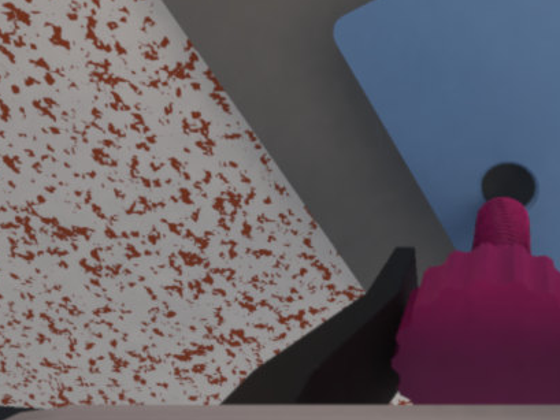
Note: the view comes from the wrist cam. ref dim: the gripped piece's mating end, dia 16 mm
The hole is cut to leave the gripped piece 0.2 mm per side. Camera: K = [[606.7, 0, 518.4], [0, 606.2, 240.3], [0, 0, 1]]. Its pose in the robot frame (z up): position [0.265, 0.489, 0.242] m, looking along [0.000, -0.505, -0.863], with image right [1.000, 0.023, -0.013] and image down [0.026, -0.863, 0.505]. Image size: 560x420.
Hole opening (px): [508, 190]
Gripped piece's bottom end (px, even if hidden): [503, 220]
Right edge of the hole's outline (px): [535, 191]
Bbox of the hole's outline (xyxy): [480, 164, 535, 214]
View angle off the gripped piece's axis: 23.2°
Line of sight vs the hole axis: 25.6°
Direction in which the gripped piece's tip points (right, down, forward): [0.00, -0.42, 0.91]

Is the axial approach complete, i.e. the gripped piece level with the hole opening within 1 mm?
No
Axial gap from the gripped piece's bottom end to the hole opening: 7.0 mm
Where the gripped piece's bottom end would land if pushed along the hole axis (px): [504, 209]

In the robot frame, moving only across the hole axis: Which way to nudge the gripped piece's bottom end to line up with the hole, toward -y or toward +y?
+y

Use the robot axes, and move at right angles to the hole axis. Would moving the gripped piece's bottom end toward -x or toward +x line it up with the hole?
+x

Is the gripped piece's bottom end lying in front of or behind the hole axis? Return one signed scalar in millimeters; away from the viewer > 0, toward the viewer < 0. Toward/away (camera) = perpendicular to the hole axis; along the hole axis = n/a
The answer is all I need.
6.7

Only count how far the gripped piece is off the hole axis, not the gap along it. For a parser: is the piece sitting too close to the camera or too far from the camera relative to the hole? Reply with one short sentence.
It is too far from the camera.

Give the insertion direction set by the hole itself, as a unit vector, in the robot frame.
[0.00, 0.00, -1.00]

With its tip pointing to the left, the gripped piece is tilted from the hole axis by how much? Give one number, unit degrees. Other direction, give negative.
0.3

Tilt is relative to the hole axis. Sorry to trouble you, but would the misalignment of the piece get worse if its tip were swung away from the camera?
Yes

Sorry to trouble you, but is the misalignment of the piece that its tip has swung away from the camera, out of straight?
Yes

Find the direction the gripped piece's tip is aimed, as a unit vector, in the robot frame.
[-0.01, -0.09, -1.00]
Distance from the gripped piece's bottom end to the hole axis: 6.8 mm
